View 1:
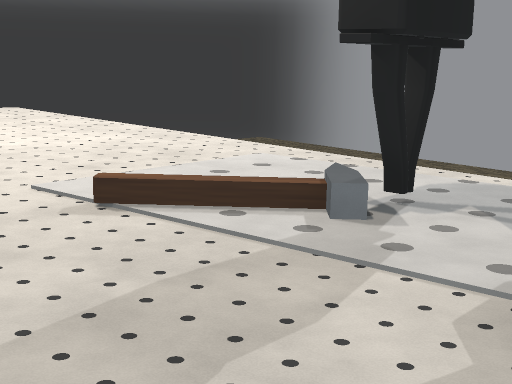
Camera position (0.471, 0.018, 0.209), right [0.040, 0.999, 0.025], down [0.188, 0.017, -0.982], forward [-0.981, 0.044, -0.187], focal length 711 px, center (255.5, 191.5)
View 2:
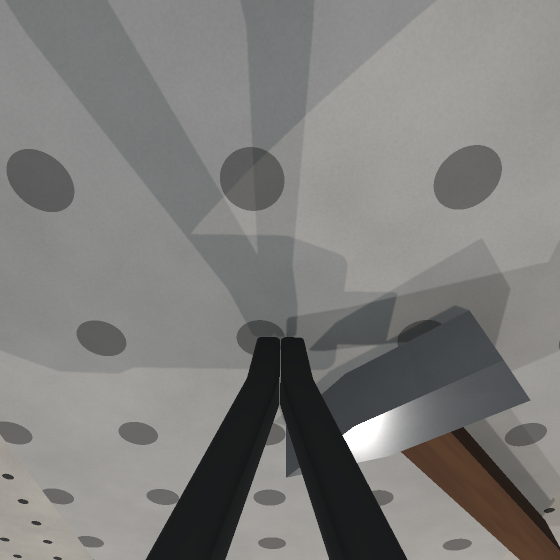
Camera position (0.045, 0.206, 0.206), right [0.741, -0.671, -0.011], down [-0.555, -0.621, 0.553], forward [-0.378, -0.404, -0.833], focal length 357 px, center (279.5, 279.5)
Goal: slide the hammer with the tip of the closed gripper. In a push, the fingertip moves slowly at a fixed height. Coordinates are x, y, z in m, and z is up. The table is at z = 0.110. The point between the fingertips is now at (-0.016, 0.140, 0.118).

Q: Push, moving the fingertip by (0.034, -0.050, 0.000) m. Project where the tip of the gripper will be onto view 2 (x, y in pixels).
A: (441, 383)

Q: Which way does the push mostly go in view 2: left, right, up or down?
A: right

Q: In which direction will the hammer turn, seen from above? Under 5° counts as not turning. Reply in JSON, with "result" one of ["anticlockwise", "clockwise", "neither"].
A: {"result": "clockwise"}

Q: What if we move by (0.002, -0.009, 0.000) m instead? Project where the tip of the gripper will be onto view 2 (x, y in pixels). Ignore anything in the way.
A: (302, 365)
